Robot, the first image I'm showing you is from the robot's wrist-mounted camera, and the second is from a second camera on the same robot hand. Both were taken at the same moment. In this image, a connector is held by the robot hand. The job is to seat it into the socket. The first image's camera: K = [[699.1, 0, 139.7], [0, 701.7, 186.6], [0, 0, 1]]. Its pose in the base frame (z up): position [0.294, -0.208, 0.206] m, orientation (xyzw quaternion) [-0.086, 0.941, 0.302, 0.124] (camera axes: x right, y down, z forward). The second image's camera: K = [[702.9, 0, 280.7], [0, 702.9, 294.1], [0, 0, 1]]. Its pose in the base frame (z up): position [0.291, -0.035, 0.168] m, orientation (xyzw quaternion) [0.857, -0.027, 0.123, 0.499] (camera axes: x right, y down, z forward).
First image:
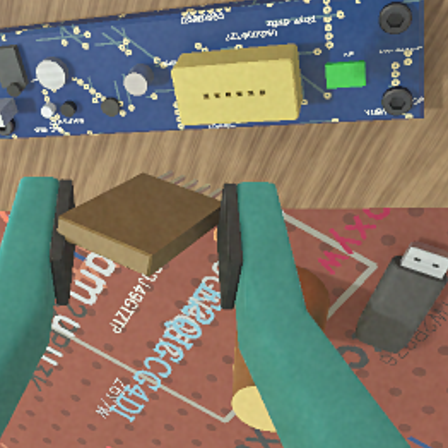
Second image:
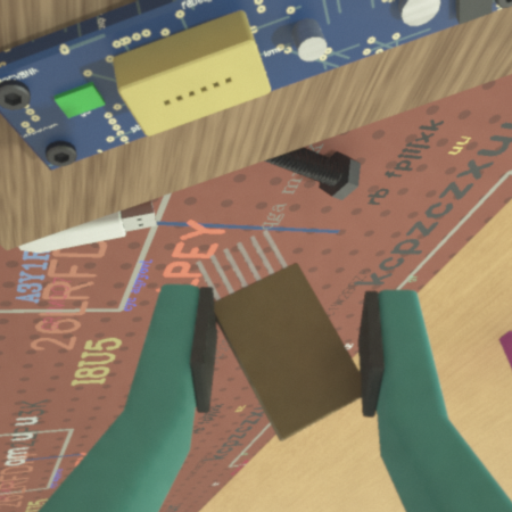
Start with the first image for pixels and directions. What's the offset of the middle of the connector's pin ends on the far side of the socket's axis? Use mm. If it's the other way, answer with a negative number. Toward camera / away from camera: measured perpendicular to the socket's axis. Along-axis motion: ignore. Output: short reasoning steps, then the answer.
The first image: tip at (202, 183), socket at (233, 94)
The second image: tip at (232, 246), socket at (197, 92)
Let g be the gap along the axis, d the offset away from the first image's camera, and s the offset to the right in the first image
s ≈ 0.7 mm
In the first image it looks 16.8 mm out along the axis: 0.47 g + 0.88 d = 16.8
In the second image it looks 25.7 mm out along the axis: 0.7 g - 0.67 d - 0.23 s = 25.7
Solving: g = 36.5 mm, d = -0.4 mm
Answer: -0.4
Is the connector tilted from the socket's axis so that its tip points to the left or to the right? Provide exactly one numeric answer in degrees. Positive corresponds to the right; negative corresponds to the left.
+18
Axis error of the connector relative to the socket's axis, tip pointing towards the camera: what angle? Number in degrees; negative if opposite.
-9
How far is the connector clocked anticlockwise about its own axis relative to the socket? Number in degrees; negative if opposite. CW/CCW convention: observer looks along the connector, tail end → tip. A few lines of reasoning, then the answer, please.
Across its tip, its midline runs from (170, 172) to (235, 195)
Matched to the socket, that would run from (169, 181) to (236, 186)
So it's rolled about 15° clockwise
Answer: -15
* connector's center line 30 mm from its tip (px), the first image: (111, 240)
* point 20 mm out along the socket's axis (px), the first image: (215, 139)
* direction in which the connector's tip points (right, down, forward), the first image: [0.52, -0.28, 0.81]
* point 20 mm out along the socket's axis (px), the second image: (217, 171)
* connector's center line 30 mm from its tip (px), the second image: (318, 403)
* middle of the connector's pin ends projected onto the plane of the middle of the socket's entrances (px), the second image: (193, 93)
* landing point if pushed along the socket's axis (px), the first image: (237, 94)
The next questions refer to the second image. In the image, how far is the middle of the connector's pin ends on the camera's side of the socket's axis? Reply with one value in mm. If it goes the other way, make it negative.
-0.1
